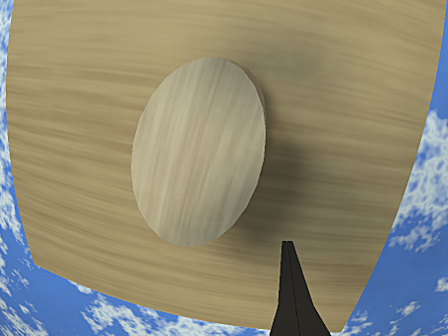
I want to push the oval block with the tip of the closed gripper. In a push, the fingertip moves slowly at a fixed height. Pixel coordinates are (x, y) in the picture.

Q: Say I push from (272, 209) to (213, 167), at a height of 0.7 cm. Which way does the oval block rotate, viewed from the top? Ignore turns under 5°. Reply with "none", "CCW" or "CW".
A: CW
